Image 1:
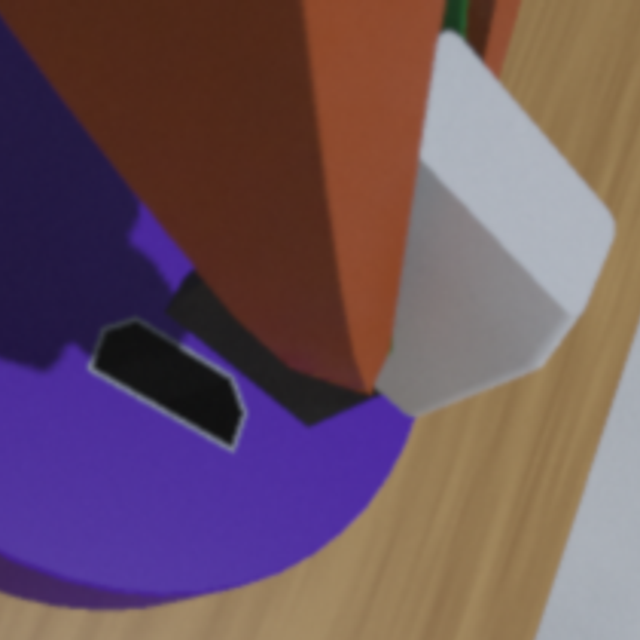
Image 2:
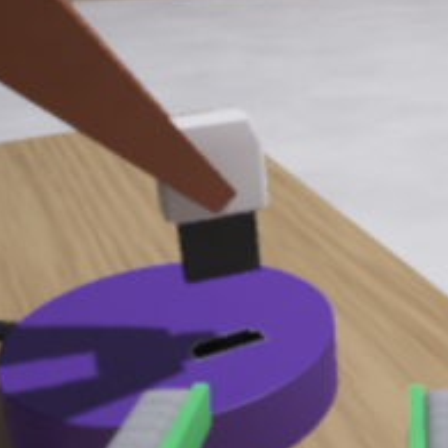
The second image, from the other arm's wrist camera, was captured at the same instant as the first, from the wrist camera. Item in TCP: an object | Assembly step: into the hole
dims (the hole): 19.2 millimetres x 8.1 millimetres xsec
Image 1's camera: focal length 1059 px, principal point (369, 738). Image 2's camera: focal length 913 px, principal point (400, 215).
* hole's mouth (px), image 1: (174, 380)
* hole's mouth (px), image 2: (226, 342)
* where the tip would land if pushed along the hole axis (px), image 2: (229, 347)

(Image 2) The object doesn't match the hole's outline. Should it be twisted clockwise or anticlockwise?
anticlockwise

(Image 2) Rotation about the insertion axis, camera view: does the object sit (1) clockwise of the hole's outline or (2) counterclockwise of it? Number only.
1

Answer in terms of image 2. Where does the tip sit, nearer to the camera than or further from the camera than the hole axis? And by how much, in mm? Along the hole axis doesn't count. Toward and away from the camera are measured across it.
nearer, 2.8 mm

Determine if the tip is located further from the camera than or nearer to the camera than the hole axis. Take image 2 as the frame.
nearer
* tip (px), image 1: (252, 344)
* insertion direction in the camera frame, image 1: [-0.57, 0.00, 0.82]
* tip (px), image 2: (221, 271)
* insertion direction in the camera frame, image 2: [0.03, 0.93, 0.38]
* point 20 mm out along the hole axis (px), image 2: (219, 273)
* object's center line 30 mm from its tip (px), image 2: (208, 157)
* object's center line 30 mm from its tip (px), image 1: (434, 231)
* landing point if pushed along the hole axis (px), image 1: (165, 399)
